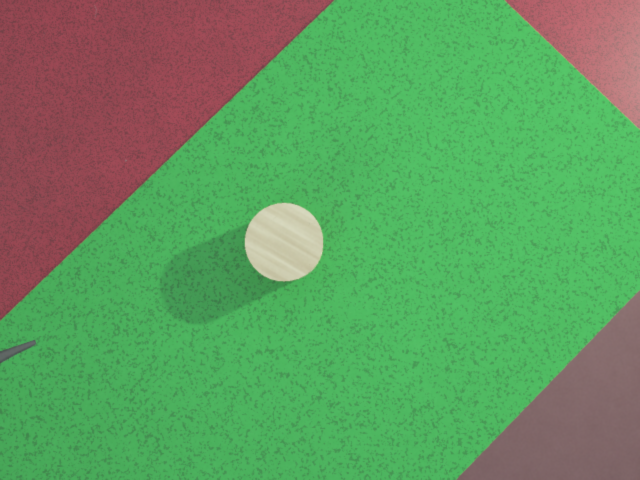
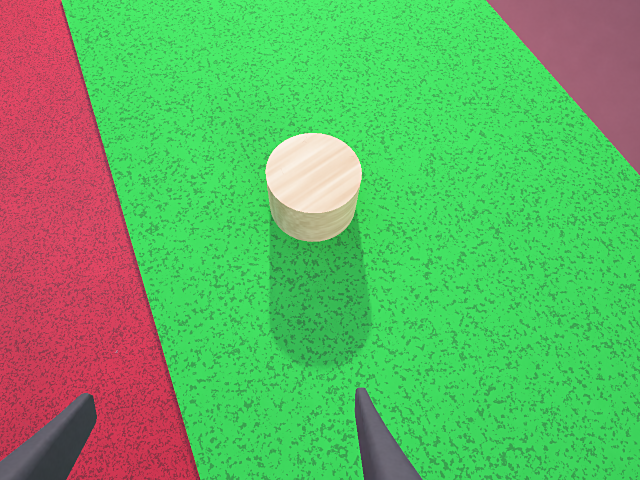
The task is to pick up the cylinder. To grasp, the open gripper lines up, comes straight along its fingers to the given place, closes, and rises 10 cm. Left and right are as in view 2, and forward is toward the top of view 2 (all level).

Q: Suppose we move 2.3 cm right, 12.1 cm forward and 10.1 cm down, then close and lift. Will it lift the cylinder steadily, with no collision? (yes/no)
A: yes

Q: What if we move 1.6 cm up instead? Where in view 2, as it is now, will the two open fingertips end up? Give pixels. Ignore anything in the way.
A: (61, 397) and (362, 391)

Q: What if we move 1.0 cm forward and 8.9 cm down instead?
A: (188, 403) and (333, 400)

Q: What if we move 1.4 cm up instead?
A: (66, 399) and (361, 392)

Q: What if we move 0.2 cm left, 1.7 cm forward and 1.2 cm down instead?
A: (118, 345) and (340, 341)
